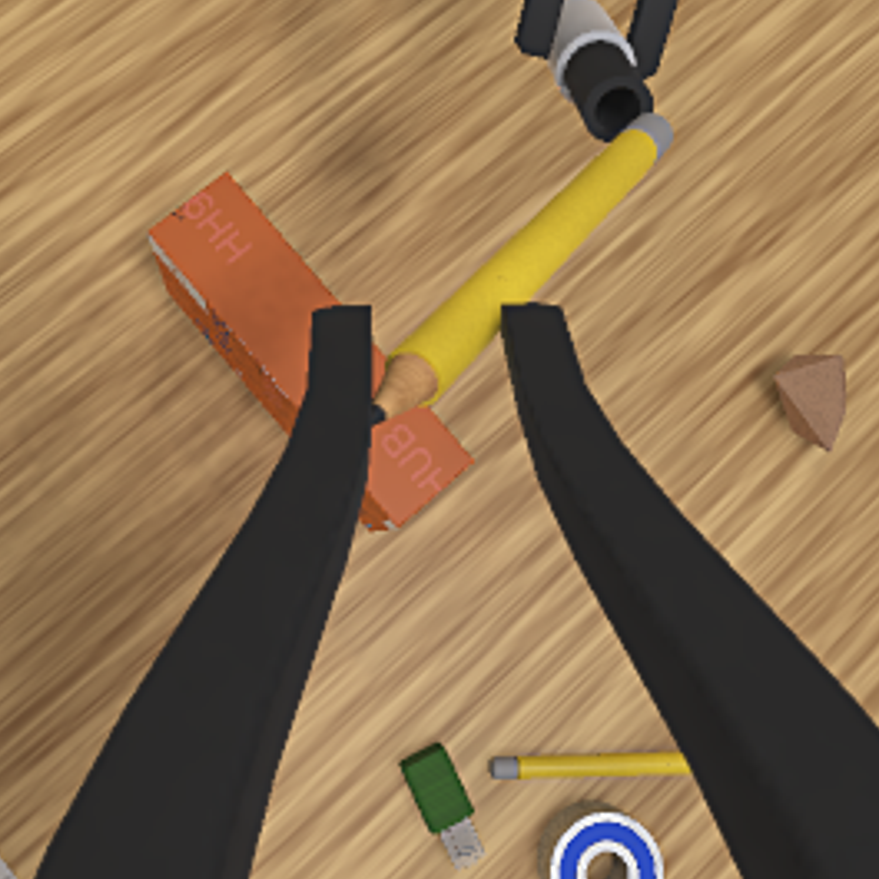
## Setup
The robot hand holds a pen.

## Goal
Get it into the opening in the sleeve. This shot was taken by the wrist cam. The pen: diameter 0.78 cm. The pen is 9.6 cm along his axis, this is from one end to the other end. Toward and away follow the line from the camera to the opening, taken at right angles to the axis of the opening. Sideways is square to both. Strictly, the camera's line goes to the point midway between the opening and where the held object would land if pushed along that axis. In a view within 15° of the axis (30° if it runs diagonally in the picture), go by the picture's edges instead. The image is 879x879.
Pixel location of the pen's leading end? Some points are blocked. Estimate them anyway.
(653, 132)
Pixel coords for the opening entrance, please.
(618, 110)
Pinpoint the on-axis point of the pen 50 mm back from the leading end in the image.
(537, 250)
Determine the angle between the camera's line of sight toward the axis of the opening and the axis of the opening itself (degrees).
24.6°
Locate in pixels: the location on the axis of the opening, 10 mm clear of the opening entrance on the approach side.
(630, 130)
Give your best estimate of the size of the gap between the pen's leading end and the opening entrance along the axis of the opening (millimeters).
9.8 mm
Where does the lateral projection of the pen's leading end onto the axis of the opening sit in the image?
(630, 130)
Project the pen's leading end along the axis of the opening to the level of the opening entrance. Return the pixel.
(640, 112)
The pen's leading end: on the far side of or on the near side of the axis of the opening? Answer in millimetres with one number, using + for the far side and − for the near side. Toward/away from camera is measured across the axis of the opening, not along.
2.8
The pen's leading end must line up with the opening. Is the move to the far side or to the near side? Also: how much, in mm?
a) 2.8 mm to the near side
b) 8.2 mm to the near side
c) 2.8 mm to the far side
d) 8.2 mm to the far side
a
